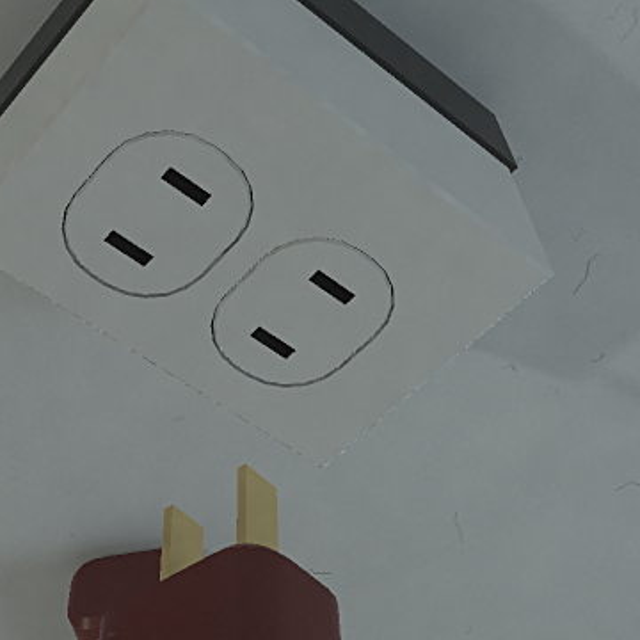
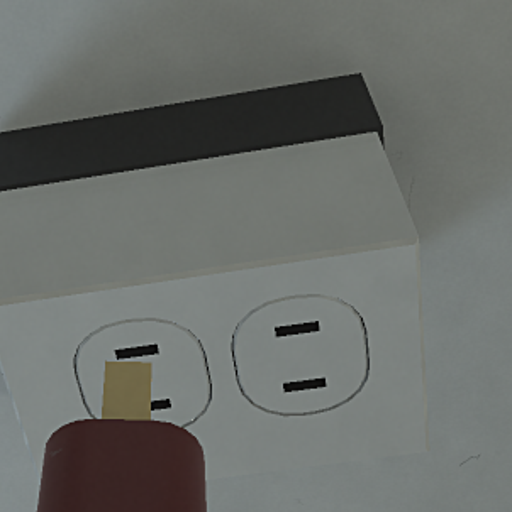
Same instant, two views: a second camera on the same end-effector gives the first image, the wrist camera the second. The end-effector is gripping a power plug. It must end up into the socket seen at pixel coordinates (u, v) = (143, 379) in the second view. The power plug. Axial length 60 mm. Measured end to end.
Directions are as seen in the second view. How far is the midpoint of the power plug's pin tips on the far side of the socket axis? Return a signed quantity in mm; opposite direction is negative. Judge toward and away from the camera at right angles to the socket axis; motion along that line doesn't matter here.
-18
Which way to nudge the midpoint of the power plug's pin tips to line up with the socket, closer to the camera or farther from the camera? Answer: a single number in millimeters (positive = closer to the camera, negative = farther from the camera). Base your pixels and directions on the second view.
-18
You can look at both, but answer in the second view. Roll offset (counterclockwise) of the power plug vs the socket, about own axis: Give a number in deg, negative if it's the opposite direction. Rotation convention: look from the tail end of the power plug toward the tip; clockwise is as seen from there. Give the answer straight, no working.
-10
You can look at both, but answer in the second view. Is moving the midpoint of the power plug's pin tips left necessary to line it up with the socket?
No
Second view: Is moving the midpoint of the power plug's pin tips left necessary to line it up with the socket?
No
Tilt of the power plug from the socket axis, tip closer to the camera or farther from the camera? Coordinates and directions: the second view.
Farther
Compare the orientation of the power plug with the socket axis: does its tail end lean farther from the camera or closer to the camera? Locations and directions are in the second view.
Closer
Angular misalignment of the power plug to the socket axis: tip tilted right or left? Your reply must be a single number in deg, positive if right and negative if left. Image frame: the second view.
3
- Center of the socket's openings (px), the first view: (301,315)
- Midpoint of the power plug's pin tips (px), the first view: (219,496)
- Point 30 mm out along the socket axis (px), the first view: (317,467)
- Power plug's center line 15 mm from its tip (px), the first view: (218,594)
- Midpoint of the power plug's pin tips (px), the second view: (128,399)
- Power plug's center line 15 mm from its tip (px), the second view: (125,481)
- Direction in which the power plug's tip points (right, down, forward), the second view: [0.06, -0.48, 0.88]
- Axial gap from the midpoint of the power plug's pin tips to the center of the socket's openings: 21 mm
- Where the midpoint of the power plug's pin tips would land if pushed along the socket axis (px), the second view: (125,297)
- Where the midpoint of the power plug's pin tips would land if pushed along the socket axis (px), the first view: (219,390)
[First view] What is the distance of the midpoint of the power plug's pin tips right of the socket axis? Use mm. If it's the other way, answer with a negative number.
-12
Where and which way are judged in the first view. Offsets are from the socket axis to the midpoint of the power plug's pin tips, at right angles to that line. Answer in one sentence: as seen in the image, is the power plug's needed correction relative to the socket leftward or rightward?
Its needed correction is rightward.
